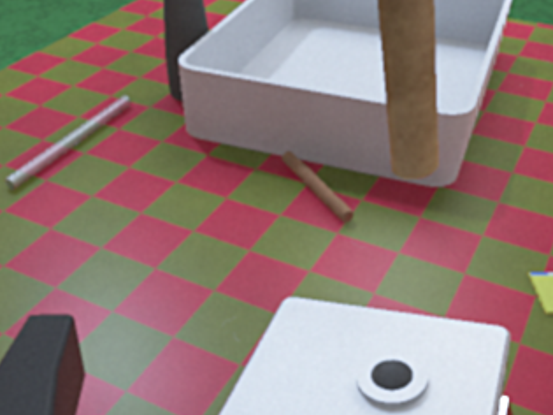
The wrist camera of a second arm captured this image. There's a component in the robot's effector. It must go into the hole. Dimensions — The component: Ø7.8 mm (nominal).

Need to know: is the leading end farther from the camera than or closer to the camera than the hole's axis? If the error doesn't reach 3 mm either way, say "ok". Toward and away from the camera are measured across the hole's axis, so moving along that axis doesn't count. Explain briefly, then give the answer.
Leading end at [415, 169], hole at [391, 374]
Gap along the axis ≈ 45.0 mm
Pushed straight in, it lands at [415, 354]
Its miss has a component of 20.3 px farther from the camera
Scale that way ≈ 3.39 px/mm
Offset = 20.3 / 3.39 = 6.0 mm
=> Farther

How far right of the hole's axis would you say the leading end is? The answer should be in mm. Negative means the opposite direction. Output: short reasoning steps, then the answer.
Leading end at [415, 169], hole at [391, 374]
Gap along the axis ≈ 45.0 mm
Pushed straight in, it lands at [415, 354]
Its miss has a component of 24.5 px right
Scale that way ≈ 4.74 px/mm
Offset = 24.5 / 4.74 = 5.2 mm
=> 5.2

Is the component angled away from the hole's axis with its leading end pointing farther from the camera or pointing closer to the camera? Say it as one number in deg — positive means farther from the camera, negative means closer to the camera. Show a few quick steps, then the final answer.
Leading end at [415, 169]
20 mm back along its center line: [408, 48]
If it were straight, that would be at [414, 47]
The difference has a component of 0.9 px closer to the camera
At about 2.45 px/mm, that's 0.9 / 2.45 = 0.4 mm
Its back end leans asin(0.4 / 20) = 1° that way, so its leading end points farther from the camera
=> 1

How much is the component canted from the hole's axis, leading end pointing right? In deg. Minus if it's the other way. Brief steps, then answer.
Leading end at [415, 169]
20 mm back along its center line: [408, 48]
If it were straight, that would be at [414, 47]
The difference has a component of 6.3 px left
At about 7.0 px/mm, that's 6.3 / 7.0 = 0.9 mm
Its back end leans asin(0.9 / 20) = 3° that way, so its leading end points right
=> 3
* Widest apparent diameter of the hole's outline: 43 px
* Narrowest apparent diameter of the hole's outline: 32 px
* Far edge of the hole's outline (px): [391, 359]
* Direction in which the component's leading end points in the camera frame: [0.21, 0.71, 0.67]
